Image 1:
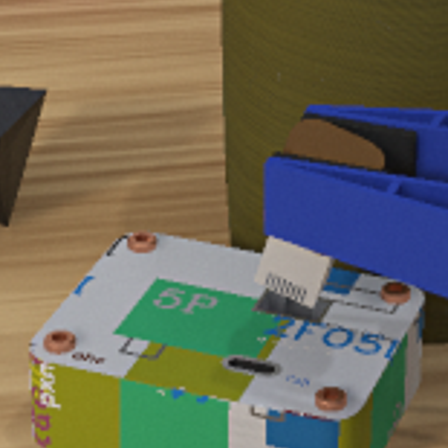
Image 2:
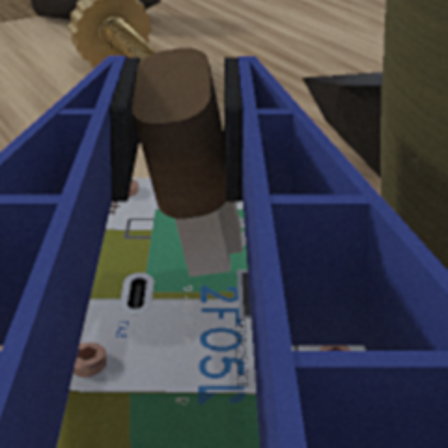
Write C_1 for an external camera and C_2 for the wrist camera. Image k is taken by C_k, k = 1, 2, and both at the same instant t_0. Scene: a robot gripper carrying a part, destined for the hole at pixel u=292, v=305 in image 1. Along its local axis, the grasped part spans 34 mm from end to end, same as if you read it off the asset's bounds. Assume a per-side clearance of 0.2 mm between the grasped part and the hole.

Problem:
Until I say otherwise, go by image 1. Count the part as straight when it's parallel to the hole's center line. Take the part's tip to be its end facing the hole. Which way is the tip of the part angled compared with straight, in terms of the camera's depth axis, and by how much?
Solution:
Away from the camera, 15°
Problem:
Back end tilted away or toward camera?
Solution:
toward
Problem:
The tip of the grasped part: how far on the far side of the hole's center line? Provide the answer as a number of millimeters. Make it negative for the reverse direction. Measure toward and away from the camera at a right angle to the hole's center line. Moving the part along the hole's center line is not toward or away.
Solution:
-9.3
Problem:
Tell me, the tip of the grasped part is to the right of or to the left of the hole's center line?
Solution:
left
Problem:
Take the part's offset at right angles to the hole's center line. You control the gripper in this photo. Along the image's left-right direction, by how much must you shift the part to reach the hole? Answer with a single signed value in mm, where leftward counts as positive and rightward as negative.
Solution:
-0.7 mm
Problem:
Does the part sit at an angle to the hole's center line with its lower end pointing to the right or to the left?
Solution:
left
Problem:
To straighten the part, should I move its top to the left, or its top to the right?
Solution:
Top to the left
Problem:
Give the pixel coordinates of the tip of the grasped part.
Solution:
[289, 284]
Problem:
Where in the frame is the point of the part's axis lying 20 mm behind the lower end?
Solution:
[316, 207]
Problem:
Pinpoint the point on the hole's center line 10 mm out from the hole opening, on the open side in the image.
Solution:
[294, 259]
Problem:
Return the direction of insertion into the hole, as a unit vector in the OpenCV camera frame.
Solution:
[-0.06, 0.90, 0.43]
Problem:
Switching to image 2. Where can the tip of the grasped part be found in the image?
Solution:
[209, 245]
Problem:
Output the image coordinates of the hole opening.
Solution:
[262, 293]
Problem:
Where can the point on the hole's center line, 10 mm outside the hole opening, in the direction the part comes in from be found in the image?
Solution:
[263, 239]
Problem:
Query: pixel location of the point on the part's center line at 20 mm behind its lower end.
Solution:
[188, 154]
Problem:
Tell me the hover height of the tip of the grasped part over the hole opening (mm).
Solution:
10.3
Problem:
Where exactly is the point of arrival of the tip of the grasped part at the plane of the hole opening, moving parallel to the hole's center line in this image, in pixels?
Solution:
[209, 302]
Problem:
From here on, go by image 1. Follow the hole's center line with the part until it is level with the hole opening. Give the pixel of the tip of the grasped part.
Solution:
[288, 333]
